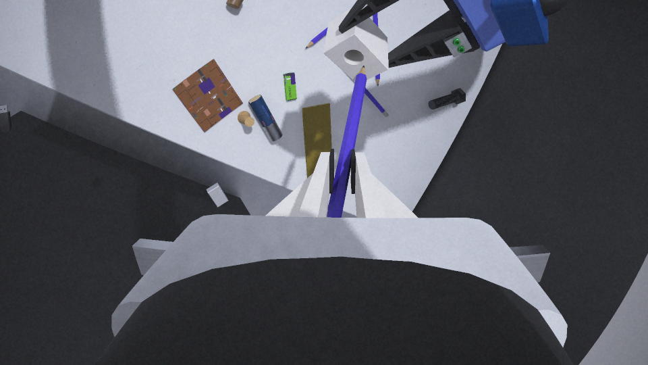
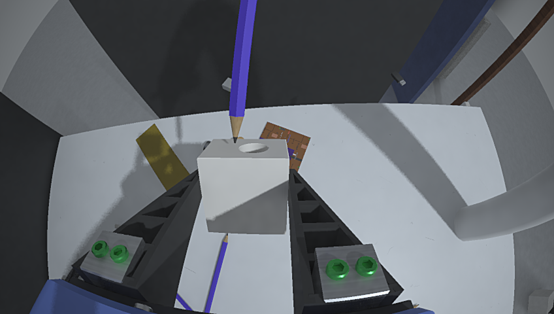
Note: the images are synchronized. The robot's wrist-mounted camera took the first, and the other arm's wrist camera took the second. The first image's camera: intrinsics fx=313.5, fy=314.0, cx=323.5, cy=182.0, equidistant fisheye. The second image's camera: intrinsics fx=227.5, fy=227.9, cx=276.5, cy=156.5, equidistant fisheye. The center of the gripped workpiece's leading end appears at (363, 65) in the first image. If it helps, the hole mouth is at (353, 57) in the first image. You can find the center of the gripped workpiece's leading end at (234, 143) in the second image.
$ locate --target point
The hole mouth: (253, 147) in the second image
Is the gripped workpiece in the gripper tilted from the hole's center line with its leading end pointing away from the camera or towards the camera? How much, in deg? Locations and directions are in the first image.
3 degrees away
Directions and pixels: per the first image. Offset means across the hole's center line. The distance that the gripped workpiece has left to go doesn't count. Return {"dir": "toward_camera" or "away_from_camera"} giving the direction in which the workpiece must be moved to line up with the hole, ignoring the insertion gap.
{"dir": "toward_camera"}
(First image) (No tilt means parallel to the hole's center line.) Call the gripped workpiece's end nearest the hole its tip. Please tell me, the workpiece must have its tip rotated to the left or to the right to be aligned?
To the left.
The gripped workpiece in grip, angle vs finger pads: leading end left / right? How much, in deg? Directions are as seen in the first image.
9 degrees right
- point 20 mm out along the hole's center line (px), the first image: (352, 75)
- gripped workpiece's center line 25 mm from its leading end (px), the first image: (359, 87)
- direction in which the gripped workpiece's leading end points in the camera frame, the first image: [0.20, -0.85, 0.49]
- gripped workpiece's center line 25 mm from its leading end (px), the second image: (238, 91)
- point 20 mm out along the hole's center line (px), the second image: (253, 108)
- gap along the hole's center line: 3.3 mm
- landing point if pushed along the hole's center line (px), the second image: (235, 149)
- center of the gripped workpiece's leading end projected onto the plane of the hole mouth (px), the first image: (363, 63)
